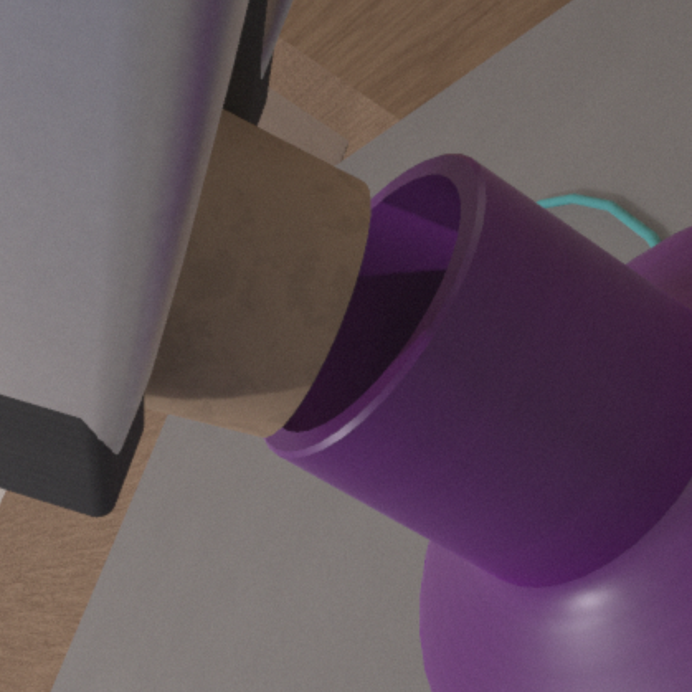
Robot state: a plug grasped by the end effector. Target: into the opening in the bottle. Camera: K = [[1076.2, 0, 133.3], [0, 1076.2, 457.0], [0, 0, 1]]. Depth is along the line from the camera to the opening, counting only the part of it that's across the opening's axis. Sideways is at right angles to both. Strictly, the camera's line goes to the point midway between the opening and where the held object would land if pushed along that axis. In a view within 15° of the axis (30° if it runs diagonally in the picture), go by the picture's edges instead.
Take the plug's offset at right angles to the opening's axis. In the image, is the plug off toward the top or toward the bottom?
Bottom
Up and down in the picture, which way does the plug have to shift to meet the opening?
Up
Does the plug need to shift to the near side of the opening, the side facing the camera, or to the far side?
far
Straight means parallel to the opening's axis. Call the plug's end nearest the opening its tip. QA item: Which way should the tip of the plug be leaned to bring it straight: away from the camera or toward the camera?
The tip should be leaned 6° away from the camera.
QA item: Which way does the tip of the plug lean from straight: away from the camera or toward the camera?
The tip leans 6° toward the camera.
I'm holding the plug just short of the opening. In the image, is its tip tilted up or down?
Up
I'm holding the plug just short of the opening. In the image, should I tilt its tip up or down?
Down
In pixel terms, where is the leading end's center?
(306, 310)
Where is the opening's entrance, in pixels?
(357, 303)
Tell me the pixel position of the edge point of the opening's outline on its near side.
(412, 334)
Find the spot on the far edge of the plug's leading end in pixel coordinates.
(283, 291)
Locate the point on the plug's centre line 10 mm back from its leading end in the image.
(190, 266)
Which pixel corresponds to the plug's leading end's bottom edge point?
(256, 432)
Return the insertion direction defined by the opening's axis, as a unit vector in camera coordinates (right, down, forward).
[0.85, 0.45, 0.28]
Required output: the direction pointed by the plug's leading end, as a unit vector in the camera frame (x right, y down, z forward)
[0.94, 0.32, 0.14]
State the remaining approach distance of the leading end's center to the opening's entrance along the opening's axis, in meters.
0.0048 m
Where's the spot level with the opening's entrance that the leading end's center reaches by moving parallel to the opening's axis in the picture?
(354, 339)
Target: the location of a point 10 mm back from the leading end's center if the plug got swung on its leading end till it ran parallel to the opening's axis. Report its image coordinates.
(202, 246)
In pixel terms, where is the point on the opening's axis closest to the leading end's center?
(311, 274)
